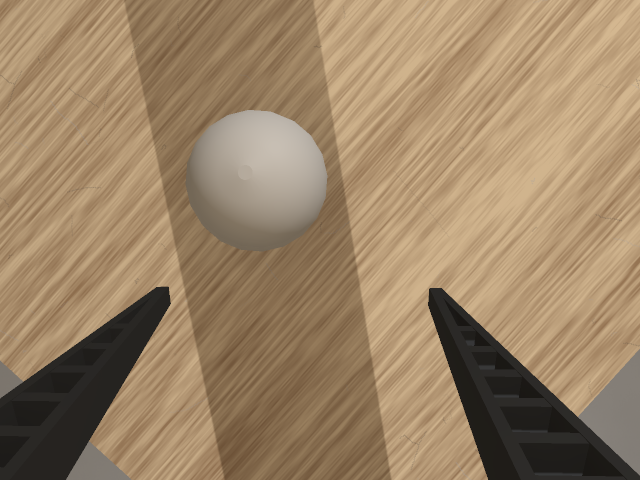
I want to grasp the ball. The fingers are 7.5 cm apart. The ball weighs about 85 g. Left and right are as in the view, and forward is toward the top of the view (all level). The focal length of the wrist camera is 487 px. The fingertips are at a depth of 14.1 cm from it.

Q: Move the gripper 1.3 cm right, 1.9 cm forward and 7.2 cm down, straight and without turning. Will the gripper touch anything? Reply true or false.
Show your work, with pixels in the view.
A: Path of the gripper's tip: (298, 296) to (340, 231)
Height above the table: 11.9 cm to 4.7 cm
After 7.0 cm, a finger hits the ball at (249, 229).
Answer: true
